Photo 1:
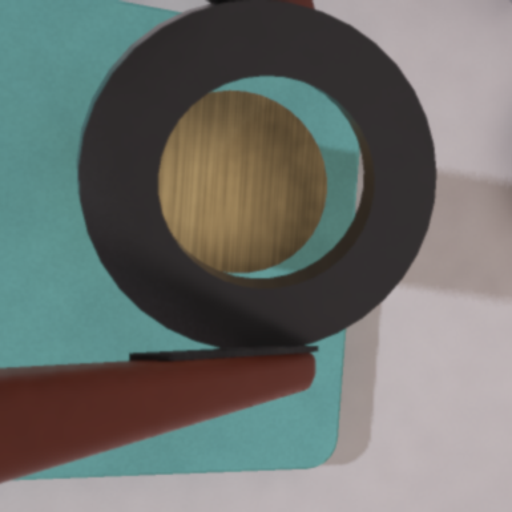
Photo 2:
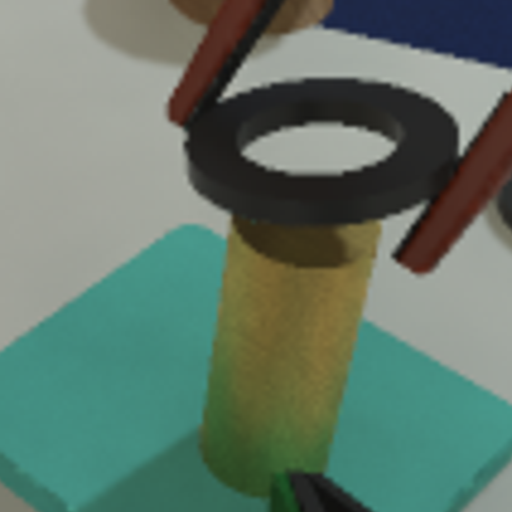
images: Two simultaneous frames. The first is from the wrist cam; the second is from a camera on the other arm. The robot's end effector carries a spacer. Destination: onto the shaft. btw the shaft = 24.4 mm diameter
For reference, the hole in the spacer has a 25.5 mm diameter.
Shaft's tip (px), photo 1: (239, 182)
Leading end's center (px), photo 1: (263, 178)
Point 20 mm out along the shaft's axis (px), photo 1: (280, 180)
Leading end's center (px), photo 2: (318, 161)
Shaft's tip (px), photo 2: (305, 220)
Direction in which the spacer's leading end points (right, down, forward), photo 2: [0.15, 0.84, 0.51]
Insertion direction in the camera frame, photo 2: [0.03, 0.75, 0.66]
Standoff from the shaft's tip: 12.4 mm
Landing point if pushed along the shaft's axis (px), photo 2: (307, 221)
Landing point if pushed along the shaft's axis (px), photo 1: (239, 180)
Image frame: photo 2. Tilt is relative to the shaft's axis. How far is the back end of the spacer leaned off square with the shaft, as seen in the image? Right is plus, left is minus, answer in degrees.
-10°
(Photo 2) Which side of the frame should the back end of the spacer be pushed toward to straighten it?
Right
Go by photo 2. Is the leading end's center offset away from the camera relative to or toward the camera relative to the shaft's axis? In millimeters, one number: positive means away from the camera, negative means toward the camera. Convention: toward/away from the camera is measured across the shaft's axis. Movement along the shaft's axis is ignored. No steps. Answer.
-0.2
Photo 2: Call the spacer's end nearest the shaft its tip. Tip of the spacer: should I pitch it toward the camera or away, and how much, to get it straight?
Away, 7°
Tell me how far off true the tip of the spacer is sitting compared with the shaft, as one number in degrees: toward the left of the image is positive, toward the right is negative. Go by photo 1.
-3°
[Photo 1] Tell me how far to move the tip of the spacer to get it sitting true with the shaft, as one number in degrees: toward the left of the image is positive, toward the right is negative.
3°
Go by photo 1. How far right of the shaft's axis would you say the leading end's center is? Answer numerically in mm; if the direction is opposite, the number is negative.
0.0
